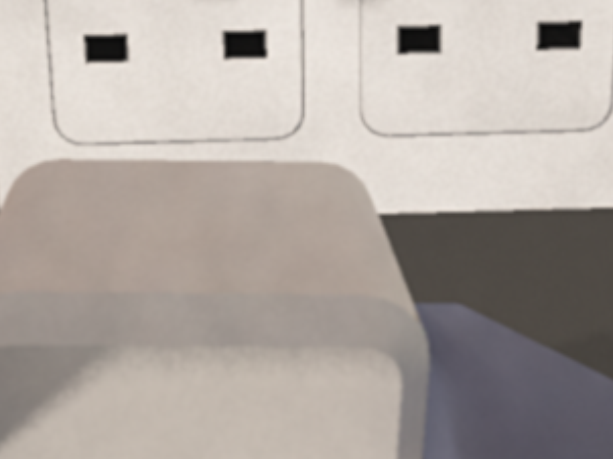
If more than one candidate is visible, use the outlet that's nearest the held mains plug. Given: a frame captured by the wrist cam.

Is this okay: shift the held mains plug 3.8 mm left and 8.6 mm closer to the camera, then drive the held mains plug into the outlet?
Not yet. Roll the held mains plug 3 deg counterclockwise, as seen from its back end. Then make that move, and push it straight in.

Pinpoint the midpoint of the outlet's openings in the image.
[175, 46]

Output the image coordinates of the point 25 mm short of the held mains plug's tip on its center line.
[188, 269]

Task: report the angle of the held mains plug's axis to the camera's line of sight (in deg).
24

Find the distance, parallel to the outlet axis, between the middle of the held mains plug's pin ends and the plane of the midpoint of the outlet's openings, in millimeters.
27.7 mm

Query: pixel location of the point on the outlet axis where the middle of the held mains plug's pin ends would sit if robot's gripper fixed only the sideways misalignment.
[167, 109]

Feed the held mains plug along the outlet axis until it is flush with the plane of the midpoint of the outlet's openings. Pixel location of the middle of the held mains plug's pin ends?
[194, 100]
